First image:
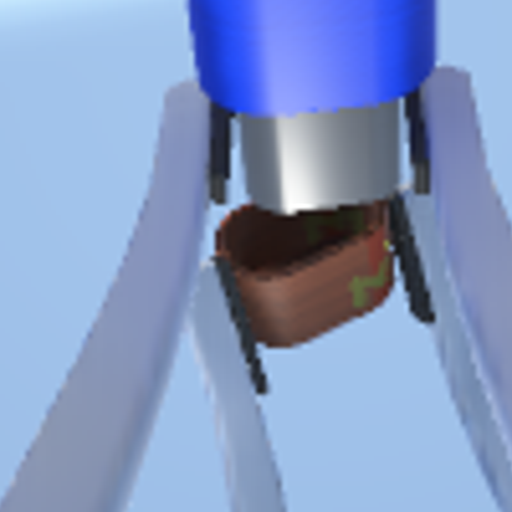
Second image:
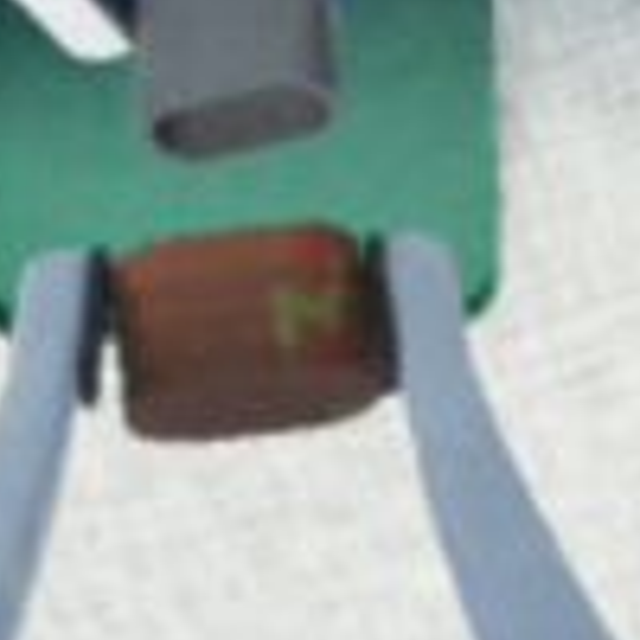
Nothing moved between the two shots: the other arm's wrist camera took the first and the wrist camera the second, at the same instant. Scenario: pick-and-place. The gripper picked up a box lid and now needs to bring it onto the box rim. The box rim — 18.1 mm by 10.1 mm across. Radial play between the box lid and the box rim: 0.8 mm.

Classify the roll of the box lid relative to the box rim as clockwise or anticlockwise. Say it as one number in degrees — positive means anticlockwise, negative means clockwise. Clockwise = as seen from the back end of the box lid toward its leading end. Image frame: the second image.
-20.2
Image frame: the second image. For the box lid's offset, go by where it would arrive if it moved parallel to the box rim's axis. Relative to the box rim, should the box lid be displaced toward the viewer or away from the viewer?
Toward the viewer
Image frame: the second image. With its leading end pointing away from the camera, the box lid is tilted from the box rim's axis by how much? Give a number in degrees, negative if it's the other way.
0.4
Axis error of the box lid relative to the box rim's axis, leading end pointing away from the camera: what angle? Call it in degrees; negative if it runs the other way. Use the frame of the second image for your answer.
0.4
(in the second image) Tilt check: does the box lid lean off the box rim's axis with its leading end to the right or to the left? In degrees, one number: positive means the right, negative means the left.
-4.4
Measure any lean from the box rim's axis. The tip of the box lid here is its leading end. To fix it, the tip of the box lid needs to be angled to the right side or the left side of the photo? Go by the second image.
It needs to be angled to the right side.
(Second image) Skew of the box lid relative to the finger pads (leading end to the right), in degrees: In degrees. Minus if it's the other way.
-4.9
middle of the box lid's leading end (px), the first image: (300, 221)
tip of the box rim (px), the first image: (323, 176)
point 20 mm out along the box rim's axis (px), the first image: (331, 293)
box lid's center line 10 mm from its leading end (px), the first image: (310, 274)
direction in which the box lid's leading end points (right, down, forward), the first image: [-0.12, -0.77, -0.62]
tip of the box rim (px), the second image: (240, 123)
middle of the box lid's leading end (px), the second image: (235, 264)
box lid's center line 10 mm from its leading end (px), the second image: (248, 370)
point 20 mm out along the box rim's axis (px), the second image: (250, 335)
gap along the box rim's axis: 11 mm
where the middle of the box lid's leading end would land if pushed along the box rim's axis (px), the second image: (230, 153)
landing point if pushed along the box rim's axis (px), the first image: (295, 153)
